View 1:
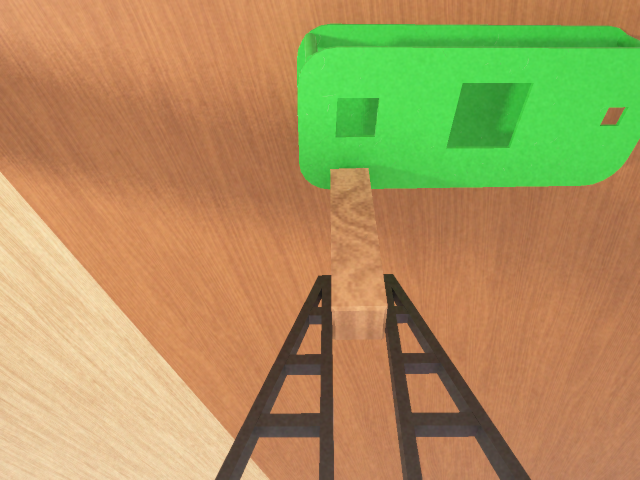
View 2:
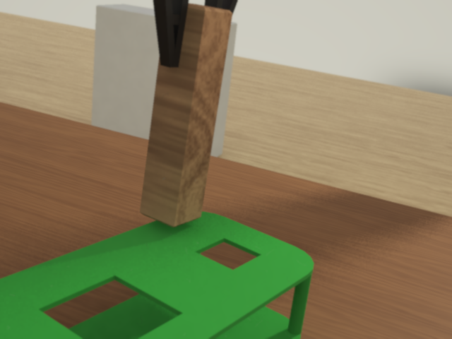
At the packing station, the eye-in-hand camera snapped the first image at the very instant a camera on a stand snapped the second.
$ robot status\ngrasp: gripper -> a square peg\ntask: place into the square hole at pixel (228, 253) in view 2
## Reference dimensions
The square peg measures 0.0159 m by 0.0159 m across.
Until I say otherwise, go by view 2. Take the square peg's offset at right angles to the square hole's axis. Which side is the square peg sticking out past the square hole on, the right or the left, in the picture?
left
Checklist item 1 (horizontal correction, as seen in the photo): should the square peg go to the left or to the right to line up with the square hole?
Right
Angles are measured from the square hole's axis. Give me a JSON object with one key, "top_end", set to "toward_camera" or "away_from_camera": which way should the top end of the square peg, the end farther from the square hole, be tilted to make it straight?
{"top_end": "toward_camera"}
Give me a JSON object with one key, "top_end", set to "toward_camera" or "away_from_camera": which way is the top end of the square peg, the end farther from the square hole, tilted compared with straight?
{"top_end": "away_from_camera"}
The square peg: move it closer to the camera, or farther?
Closer
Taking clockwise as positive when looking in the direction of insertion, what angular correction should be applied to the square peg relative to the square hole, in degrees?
3.6°
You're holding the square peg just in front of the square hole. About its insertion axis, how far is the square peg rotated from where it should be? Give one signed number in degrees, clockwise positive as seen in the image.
-3.6°
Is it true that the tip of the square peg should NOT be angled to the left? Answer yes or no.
yes
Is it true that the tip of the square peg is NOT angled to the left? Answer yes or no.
no
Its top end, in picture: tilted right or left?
right
